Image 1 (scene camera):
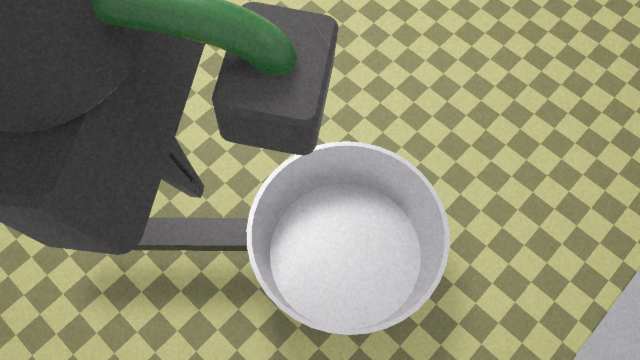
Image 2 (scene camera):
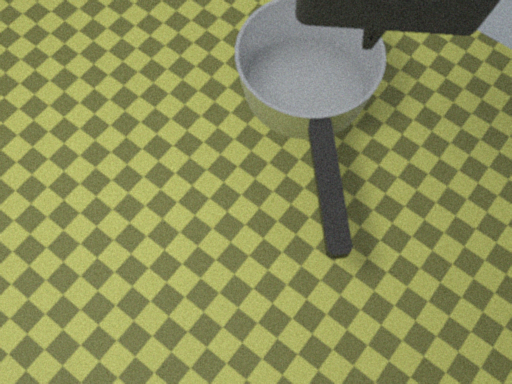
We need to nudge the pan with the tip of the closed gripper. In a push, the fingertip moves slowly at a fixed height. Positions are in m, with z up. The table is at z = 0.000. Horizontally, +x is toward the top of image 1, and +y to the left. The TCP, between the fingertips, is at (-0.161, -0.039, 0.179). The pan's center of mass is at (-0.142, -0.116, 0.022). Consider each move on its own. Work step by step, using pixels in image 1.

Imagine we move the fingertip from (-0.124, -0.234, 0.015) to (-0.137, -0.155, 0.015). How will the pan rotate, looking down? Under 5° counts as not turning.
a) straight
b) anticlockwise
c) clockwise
Center of mass: (335, 245)
Path: (476, 227) to (381, 242)
Looking along the push, its line passes 0.001 m left of the center of mass.
That leaves almost no lever to turn it.
Answer: a

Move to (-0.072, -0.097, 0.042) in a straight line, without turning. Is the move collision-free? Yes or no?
Path of the gripper's tip: (198, 192) to (311, 157)
Height above the table: 0.179 m to 0.042 m
After 0.151 m, a finger hits the pan at (299, 157).
Answer: No

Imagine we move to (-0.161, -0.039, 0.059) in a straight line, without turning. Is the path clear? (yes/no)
Path of the gripper's tip: (198, 192) to (231, 255)
Height above the table: 0.179 m to 0.059 m
Nothing is in the way.
Answer: yes
